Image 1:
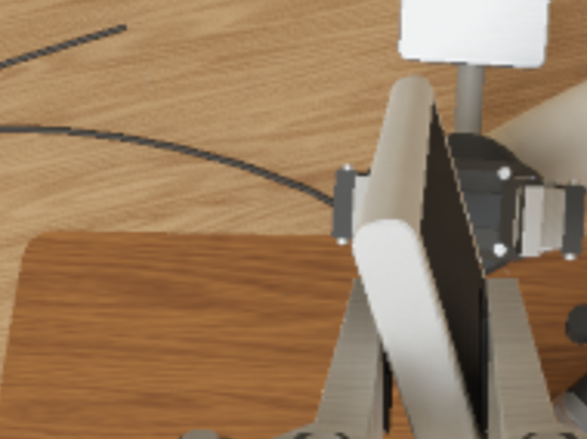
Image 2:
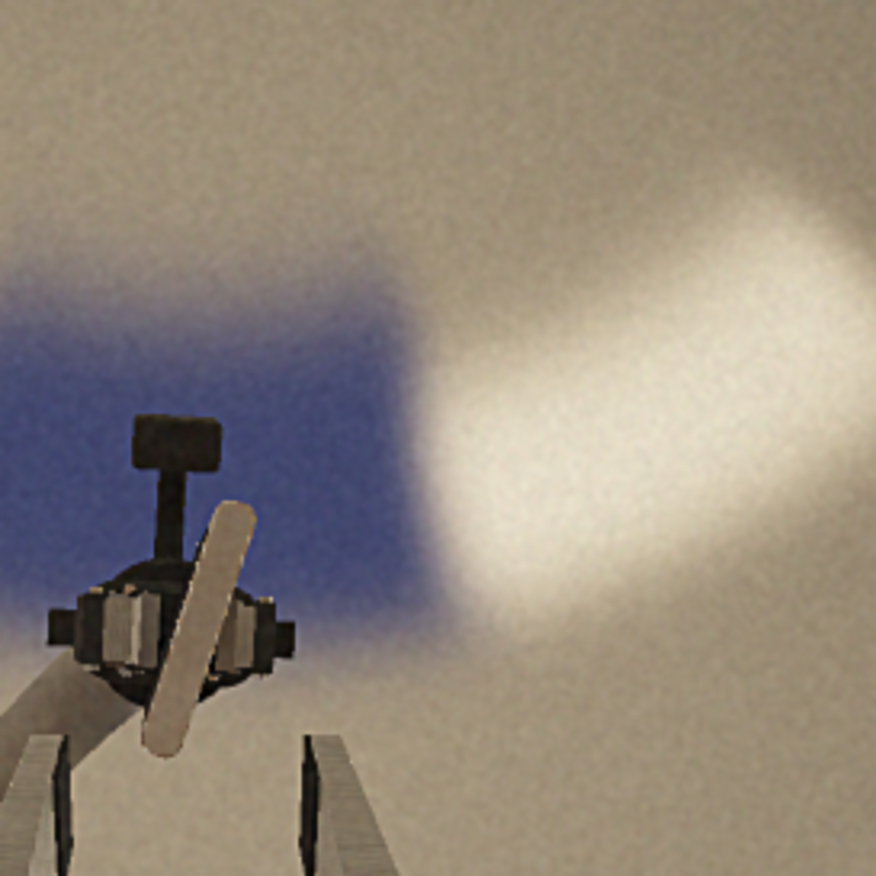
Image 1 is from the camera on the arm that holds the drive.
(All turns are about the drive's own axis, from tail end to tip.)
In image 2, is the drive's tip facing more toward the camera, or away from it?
Toward

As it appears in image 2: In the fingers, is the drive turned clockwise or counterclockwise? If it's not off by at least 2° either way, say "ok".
Clockwise

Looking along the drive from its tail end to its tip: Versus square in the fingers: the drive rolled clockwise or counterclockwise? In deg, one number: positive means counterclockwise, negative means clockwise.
15

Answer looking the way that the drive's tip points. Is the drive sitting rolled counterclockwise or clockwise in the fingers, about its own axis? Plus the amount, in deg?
15° counterclockwise
